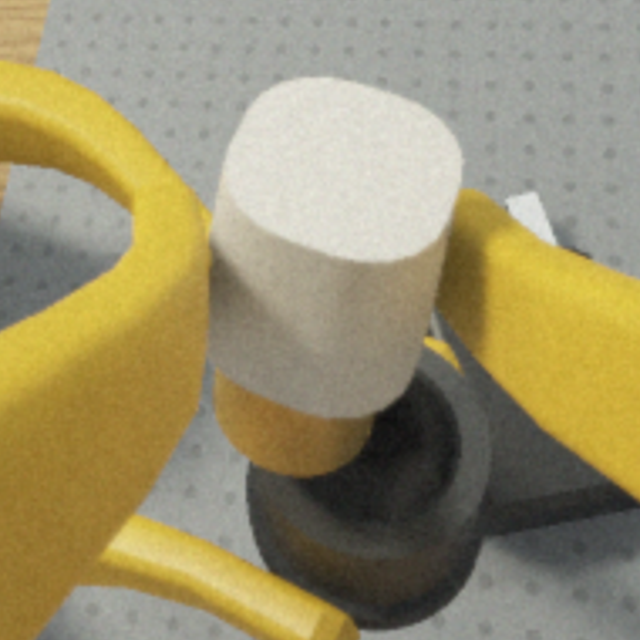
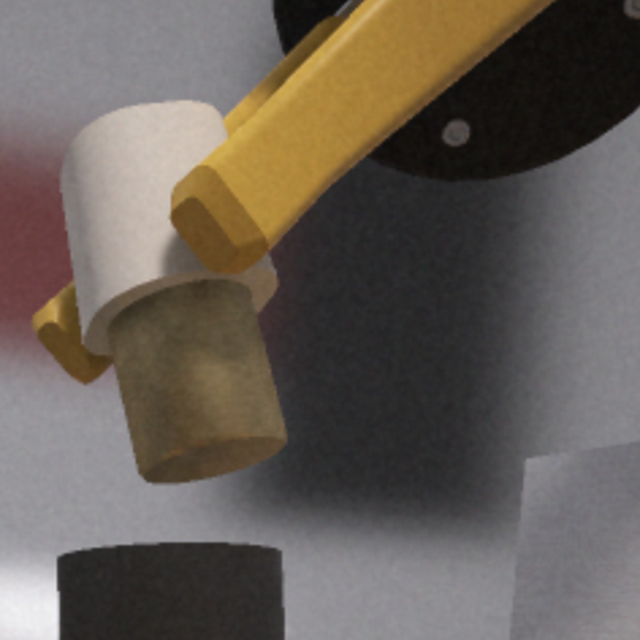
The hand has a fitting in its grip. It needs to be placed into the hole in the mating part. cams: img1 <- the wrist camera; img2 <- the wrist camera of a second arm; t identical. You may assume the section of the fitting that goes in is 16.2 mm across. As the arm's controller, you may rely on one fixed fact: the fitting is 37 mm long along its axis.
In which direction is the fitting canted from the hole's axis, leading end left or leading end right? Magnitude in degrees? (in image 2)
Right, 11 deg

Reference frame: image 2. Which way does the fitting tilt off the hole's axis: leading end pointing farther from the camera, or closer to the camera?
Closer

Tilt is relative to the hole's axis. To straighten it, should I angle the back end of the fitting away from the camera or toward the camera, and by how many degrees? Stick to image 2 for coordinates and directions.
Toward the camera, 2 degrees

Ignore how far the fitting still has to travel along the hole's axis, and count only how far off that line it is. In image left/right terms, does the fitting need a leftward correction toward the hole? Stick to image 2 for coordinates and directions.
Yes

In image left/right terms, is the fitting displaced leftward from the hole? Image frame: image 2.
No

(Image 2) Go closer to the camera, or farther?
Farther.

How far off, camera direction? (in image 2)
6 mm too close to the camera.
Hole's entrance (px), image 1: (367, 435)
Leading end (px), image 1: (291, 404)
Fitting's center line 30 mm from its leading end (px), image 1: (331, 219)
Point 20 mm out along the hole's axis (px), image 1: (372, 355)
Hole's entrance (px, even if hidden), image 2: (167, 556)
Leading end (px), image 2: (213, 461)
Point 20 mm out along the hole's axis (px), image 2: (163, 386)
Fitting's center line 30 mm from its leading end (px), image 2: (153, 211)
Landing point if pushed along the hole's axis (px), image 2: (215, 549)
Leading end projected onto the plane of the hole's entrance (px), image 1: (293, 438)
